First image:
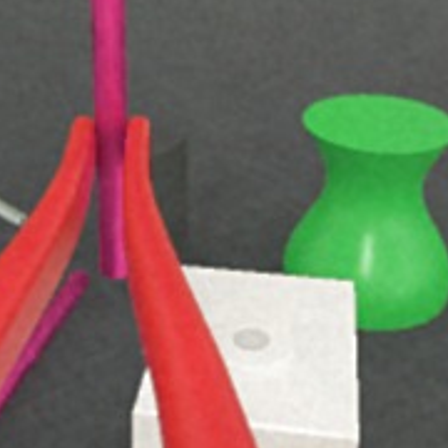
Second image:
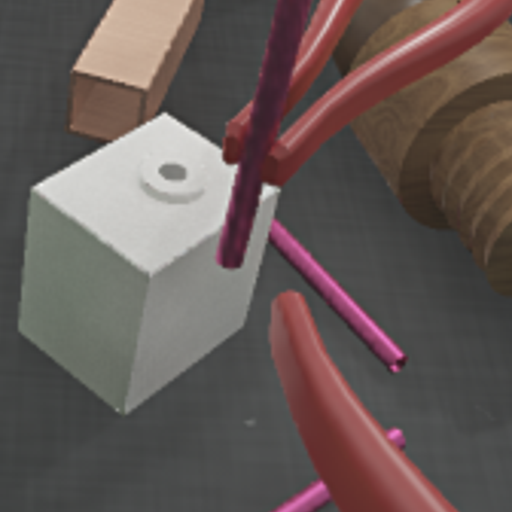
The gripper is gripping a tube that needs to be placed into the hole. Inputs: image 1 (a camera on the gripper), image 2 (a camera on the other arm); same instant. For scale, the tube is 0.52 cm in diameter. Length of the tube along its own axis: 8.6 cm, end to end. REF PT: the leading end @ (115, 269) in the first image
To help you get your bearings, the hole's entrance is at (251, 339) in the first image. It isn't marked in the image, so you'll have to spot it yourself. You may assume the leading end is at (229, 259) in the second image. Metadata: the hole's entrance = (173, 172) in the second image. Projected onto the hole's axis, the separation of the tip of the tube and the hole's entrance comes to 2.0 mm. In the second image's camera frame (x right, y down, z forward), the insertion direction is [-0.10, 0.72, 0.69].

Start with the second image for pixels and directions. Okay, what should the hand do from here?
Tilt the tube's top 2° to the near side, pivoting on its leading end. Move the tube 13.6 mm left and 23.8 mm to the far side. Then push it straight in.
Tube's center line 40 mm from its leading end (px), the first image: (109, 49)
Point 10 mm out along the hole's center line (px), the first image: (253, 283)
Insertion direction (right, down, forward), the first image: [0.00, 0.93, 0.36]
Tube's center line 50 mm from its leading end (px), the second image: (289, 21)
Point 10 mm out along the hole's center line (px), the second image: (181, 131)
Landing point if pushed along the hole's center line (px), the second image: (227, 267)
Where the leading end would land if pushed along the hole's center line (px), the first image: (115, 280)

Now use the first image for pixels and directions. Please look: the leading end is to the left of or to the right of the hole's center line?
Left

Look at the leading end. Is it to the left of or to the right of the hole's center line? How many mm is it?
Left, 22.0 mm

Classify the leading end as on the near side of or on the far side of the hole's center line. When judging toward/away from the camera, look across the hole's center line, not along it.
Far side

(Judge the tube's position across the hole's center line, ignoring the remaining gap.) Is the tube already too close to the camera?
No
